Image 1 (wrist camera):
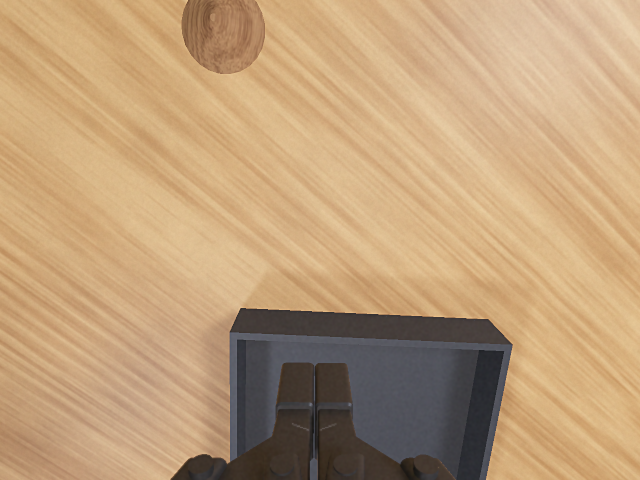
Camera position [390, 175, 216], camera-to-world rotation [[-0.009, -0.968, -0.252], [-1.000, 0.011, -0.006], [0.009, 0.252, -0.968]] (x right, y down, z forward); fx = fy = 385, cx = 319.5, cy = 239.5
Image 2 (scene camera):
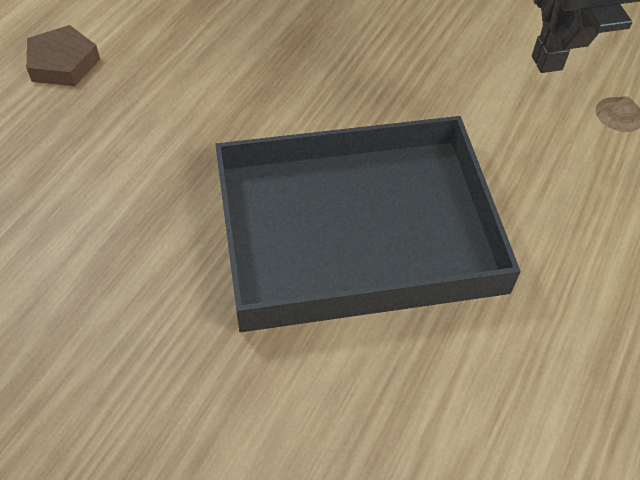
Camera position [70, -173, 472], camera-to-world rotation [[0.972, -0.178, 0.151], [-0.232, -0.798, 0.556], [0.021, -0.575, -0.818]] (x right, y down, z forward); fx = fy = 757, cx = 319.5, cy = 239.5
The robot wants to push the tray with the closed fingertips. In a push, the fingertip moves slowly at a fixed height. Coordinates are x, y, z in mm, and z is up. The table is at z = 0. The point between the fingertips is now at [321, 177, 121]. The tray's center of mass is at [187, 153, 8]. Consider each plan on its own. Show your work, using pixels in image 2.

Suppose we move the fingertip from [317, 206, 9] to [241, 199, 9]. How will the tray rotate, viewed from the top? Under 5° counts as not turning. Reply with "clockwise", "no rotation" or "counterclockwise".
Center of mass: [357, 221]
Path: [492, 143] to [407, 165]
Looking along the push, its line passes 40 mm right of the center of mass.
Pushing on the right turns it counterclockwise.
Answer: counterclockwise

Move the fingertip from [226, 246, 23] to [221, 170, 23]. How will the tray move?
Center of mass: [357, 221]
Path: [374, 114] to [395, 185]
Looking along the push, its line passes 33 mm left of the center of mass.
Pushing on the left turns it clockwise.
Answer: It slides, and turns clockwise by about 15° (seen from above).
